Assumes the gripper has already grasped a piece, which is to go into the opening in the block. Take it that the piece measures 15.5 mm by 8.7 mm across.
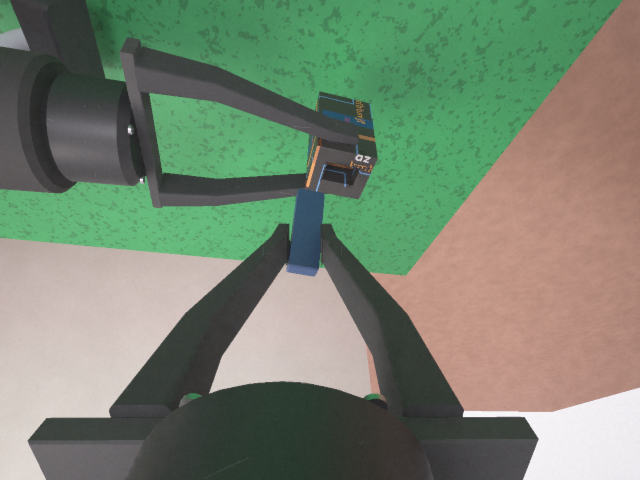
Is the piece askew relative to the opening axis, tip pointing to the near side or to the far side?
Near side

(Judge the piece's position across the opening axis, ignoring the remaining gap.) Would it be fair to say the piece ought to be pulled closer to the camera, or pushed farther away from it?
pushed

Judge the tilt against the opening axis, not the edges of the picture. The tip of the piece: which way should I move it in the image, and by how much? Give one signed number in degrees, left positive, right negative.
2.6°

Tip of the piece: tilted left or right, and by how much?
Right by 2.6°

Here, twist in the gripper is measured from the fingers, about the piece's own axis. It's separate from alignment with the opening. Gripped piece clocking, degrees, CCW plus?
-12.6°

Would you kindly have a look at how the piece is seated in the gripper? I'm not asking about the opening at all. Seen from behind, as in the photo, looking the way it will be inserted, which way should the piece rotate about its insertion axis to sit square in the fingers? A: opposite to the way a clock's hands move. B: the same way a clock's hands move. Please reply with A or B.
A

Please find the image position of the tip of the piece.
(310,194)

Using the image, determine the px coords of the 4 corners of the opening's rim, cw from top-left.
(327,163), (360,170), (353,186), (321,180)

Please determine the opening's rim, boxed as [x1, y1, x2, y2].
[321, 163, 360, 186]

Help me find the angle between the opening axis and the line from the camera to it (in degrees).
40.5°

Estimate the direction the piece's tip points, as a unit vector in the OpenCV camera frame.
[0.07, -0.84, 0.54]

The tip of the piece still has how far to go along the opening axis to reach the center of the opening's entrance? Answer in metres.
0.0198 m

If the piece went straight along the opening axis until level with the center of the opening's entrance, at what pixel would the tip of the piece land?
(311,172)

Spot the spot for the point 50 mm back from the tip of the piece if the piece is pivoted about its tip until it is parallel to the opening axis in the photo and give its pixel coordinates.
(306,264)
